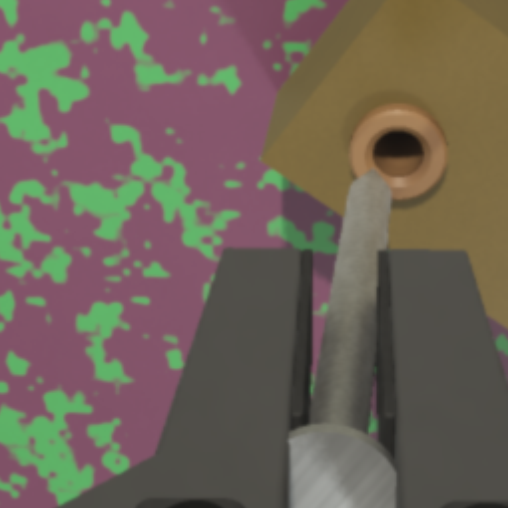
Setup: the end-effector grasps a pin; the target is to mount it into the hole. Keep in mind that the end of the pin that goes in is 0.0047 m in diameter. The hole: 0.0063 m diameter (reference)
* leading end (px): [373, 171]
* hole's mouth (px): [398, 157]
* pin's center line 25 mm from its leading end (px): [359, 268]
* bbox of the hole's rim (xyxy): [372, 133, 424, 180]
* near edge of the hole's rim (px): [398, 133]
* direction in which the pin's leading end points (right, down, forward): [0.07, -0.30, 0.95]
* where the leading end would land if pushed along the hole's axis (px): [374, 142]
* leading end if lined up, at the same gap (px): [398, 186]
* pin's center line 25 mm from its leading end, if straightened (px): [369, 278]

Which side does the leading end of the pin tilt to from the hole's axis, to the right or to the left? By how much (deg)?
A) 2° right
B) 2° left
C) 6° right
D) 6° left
A

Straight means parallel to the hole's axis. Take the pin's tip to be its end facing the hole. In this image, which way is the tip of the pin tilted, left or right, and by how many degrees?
Right, 2 degrees

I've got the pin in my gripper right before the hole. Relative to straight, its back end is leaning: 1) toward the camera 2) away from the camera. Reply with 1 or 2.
1

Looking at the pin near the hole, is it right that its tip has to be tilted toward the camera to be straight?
Yes

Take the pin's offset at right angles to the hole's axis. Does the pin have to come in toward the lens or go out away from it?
out
